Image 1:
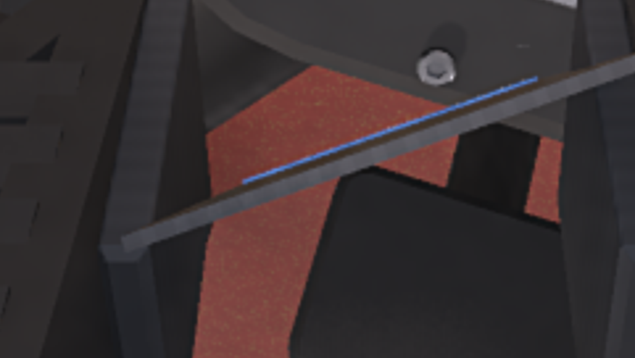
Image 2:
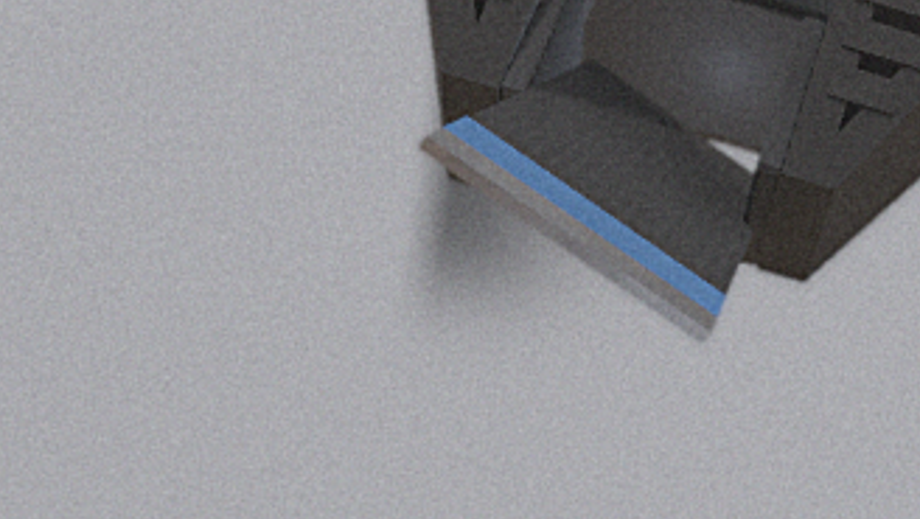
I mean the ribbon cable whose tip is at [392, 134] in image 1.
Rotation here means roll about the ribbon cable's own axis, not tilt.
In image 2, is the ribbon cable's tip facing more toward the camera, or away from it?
Toward
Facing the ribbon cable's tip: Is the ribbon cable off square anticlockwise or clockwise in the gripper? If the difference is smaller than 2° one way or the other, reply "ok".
Clockwise
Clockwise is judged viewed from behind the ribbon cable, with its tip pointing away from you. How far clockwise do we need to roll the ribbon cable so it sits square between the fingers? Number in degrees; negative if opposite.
19
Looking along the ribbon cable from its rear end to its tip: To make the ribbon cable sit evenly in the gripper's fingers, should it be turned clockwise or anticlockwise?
Clockwise
